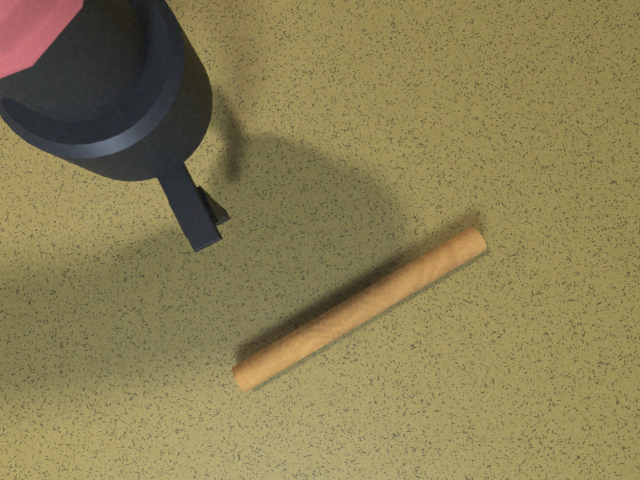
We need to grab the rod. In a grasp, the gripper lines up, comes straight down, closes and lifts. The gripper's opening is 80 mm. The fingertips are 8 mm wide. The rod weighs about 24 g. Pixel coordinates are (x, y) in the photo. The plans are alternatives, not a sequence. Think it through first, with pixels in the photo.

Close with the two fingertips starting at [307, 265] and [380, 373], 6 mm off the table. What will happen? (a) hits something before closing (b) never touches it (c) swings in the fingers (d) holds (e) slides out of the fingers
Way in: clear.
The fingers overlap it by 11 mm from their tips.
Width at the pads: 17 mm
Once gripped, the pads press on it head-on.
Weight: about 24 g
Center of mass: [359, 308], 12 mm horizontally from the middle of where it's gripped
The pads can hold that.
Answer: d

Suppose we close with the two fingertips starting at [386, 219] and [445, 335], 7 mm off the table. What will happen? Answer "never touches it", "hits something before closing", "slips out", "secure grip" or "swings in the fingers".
Way in: clear.
The fingers overlap it by 10 mm from their tips.
Width at the pads: 17 mm
Once gripped, the pads press on it head-on.
Weight: about 24 g
Center of mass: [359, 308], 40 mm horizontally from the middle of where it's gripped
The pads can hold that.
Answer: secure grip

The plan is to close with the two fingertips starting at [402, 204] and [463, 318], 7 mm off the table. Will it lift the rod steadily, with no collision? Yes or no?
Way in: clear.
The fingers overlap it by 10 mm from their tips.
Width at the pads: 16 mm
Once gripped, the pads press on it head-on.
Weight: about 24 g
Center of mass: [359, 308], 54 mm horizontally from the middle of where it's gripped
The pads can hold that.
Answer: Yes

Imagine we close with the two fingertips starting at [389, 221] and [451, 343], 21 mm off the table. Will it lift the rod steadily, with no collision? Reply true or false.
Way in: clear.
Between the pads: nothing. They close 4 mm short of it.
Answer: false

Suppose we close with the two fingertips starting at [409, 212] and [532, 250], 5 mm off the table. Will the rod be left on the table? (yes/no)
Way in: clear.
The fingers overlap it by 12 mm from their tips.
They meet a corner or a slope.
That's too steep for friction to hold.
Answer: yes

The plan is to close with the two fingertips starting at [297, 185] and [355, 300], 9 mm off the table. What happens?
Way in: a finger hits the rod at [357, 311].
Answer: A finger hits the rod on the way in.
